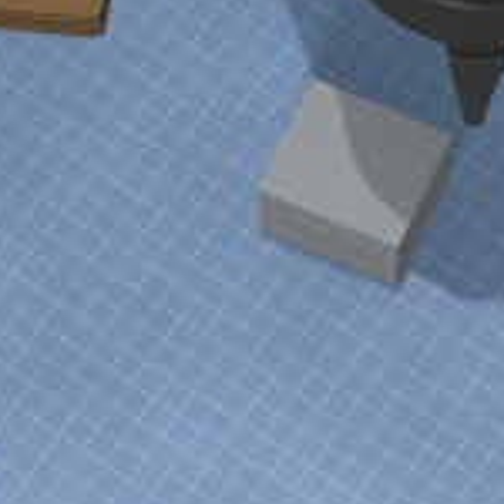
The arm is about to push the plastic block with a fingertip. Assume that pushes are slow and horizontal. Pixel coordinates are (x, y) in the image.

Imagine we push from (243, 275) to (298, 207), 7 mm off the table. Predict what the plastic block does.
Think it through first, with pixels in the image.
In the image, it goes mostly up.
The center of mass is at (355, 183). Projected to the push's height, it's at (355, 196).
The push's line passes left of the center of mass.
Pushing up, left of the center of mass, turns it clockwise.
Answer: It slides, and turns clockwise by about 20° (seen from above).
